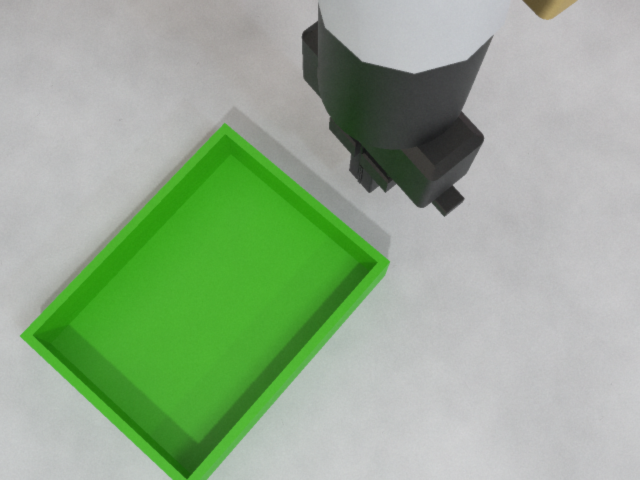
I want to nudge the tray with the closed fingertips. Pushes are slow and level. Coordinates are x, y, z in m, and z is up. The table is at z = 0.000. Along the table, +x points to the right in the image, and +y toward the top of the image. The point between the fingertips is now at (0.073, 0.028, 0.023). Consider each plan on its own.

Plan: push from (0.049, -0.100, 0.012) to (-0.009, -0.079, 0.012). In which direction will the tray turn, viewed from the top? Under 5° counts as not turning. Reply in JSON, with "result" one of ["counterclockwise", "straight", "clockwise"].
{"result": "clockwise"}

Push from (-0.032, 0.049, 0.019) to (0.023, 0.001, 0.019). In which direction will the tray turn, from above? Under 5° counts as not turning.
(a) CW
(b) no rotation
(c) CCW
a

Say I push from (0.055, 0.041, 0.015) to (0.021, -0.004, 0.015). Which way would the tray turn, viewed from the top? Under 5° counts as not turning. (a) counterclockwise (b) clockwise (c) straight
c

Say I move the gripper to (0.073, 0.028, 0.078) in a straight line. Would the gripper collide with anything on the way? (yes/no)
no

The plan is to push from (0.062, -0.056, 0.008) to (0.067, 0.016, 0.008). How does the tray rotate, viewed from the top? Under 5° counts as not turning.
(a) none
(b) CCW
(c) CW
b

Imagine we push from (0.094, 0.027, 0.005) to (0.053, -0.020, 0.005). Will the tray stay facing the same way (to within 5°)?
No

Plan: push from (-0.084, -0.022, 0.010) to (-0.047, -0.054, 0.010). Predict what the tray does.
It slides, and turns counterclockwise by about 20° (seen from above).

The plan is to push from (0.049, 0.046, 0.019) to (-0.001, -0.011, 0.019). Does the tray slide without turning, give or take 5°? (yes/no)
no

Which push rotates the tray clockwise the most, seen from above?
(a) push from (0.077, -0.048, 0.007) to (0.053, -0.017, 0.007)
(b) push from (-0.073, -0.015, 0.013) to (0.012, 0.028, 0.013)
(b)
